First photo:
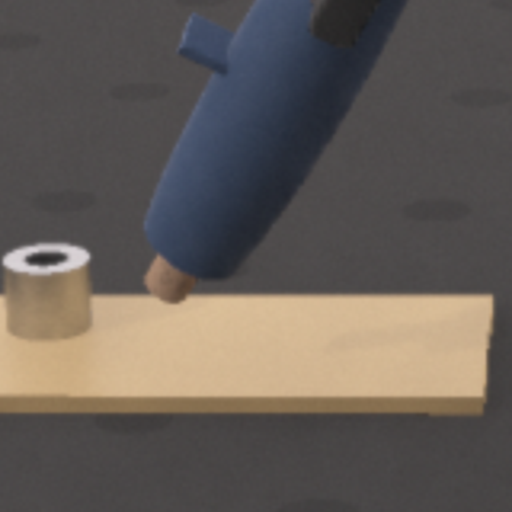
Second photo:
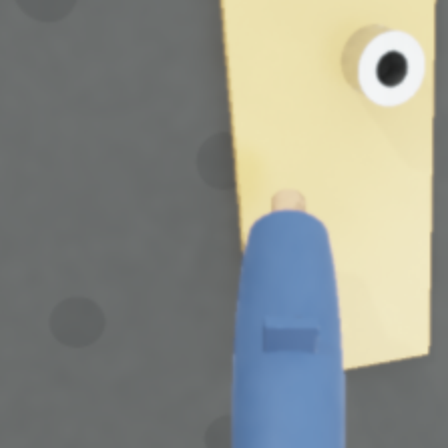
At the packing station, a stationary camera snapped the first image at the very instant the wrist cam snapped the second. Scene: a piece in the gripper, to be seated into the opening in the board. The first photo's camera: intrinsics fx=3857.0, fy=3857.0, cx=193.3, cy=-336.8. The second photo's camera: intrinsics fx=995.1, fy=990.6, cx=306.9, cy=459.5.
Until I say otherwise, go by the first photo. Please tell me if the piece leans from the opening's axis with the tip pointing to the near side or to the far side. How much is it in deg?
far side, 22.4°

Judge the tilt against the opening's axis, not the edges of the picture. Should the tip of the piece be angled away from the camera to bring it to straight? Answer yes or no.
no

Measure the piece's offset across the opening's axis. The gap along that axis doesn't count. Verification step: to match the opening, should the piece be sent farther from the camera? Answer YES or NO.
YES

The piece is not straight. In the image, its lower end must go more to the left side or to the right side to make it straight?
right

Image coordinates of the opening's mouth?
(46, 258)

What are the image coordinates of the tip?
(165, 287)

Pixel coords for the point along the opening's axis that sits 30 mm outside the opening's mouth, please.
(34, 20)

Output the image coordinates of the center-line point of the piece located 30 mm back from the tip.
(275, 101)

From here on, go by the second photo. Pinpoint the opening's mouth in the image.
(392, 69)

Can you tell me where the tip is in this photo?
(288, 200)

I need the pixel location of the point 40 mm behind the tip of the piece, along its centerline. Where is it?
(288, 422)

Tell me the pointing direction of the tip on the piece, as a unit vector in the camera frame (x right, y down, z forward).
[-0.01, -0.87, 0.49]

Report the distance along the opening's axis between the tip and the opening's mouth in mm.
2.8 mm

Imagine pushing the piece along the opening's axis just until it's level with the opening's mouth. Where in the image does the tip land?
(283, 195)

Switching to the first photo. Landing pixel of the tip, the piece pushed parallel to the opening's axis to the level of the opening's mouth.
(166, 310)
